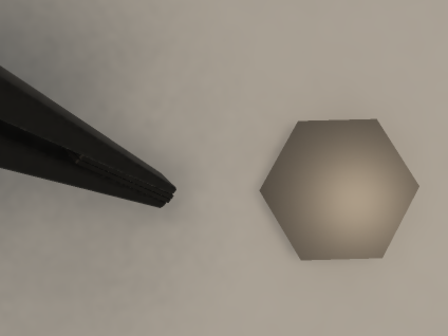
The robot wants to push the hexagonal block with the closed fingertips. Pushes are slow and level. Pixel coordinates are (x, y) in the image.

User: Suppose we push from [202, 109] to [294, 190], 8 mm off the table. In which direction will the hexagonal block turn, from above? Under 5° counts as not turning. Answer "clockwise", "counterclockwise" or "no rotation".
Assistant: counterclockwise
